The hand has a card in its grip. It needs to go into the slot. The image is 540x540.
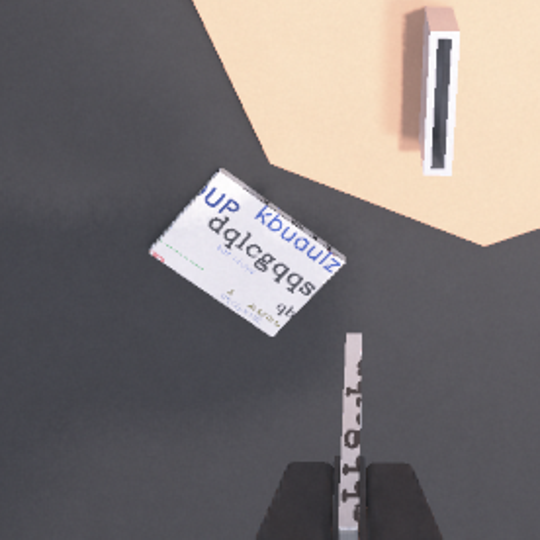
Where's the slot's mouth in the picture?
[441, 105]
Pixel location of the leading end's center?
[353, 402]
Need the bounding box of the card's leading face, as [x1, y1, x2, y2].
[345, 332, 361, 467]
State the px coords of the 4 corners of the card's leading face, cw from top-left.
[346, 332], [361, 332], [359, 467], [345, 467]
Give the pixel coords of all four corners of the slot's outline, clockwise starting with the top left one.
[437, 38], [452, 38], [444, 169], [430, 169]
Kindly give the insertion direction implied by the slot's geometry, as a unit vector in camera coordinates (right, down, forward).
[0.02, -0.36, 0.93]
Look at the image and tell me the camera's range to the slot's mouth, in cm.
16.5 cm
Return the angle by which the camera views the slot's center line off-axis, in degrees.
24°
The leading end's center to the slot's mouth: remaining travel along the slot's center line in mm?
42.8 mm
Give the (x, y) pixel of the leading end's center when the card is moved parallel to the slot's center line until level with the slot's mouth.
[354, 241]
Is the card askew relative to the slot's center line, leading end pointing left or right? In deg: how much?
right, 1°
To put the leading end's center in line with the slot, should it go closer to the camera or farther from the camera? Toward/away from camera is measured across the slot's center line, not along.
closer
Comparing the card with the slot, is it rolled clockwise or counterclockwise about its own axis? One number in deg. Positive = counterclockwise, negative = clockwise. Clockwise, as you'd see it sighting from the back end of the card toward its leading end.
0
